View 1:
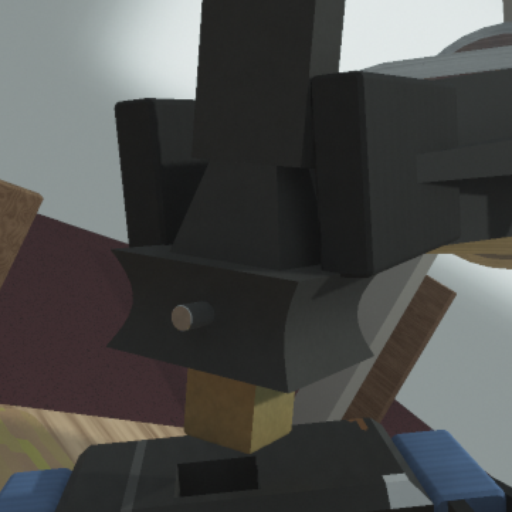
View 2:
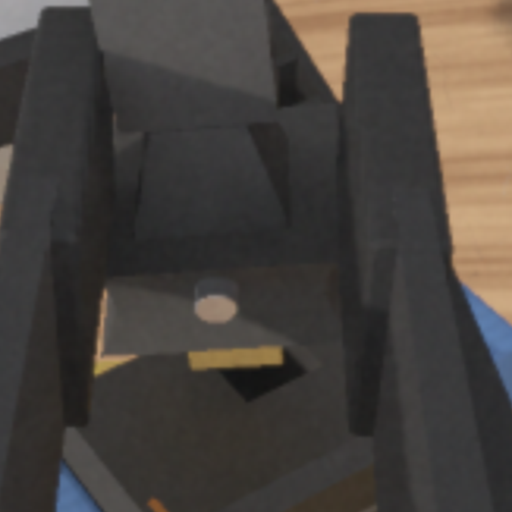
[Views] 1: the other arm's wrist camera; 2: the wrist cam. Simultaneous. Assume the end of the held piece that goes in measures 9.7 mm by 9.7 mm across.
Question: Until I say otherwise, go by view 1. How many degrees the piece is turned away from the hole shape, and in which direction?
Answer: 35° clockwise

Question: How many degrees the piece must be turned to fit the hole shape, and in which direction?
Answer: 35° counterclockwise

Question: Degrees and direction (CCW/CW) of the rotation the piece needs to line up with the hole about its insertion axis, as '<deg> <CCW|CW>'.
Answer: 35 CCW

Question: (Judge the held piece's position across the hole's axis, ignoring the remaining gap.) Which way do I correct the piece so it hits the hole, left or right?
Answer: left

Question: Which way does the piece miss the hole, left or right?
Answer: right

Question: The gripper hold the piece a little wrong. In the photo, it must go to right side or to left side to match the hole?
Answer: Left side

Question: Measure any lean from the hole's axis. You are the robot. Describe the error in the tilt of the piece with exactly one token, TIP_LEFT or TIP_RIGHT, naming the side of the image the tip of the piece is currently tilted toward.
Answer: TIP_LEFT
